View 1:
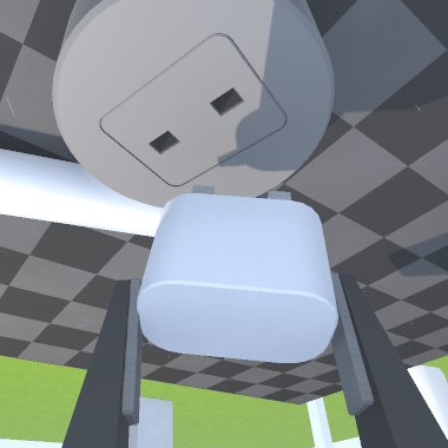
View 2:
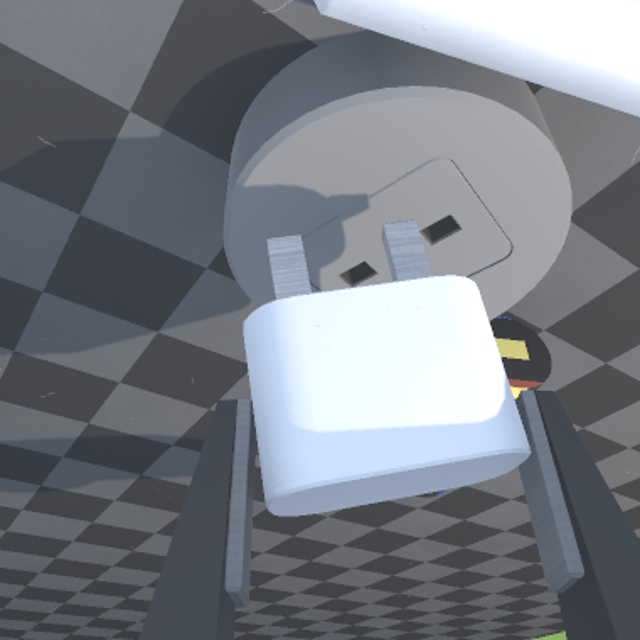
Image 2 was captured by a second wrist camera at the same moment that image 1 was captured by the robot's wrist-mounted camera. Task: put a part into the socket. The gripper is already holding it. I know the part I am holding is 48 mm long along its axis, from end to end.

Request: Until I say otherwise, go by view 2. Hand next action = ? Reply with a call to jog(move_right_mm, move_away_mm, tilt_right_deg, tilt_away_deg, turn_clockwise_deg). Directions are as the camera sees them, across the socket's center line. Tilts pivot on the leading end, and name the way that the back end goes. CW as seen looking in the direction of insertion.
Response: jog(11.1, 18.2, -7, -13, -38)
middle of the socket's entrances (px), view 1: x=194, y=123
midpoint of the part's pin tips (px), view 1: x=241, y=193
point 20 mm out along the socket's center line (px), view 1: x=197, y=174
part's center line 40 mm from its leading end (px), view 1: x=235, y=296
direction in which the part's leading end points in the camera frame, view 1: [0.10, -0.66, 0.75]
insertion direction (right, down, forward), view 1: [-0.05, -0.80, 0.59]
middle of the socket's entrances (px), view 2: x=397, y=253
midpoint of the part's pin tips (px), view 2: x=341, y=233
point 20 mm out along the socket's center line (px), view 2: x=407, y=322
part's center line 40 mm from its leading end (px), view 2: x=386, y=436
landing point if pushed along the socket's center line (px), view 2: x=339, y=194
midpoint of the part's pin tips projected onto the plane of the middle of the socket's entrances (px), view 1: x=237, y=166
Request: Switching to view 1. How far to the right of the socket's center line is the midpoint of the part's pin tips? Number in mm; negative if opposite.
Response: 11.3
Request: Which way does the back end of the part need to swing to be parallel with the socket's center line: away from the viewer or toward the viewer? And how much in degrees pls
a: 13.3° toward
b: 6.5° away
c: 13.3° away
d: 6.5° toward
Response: c
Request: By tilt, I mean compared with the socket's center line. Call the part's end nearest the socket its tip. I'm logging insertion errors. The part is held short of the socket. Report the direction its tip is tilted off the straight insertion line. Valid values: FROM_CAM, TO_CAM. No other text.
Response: FROM_CAM
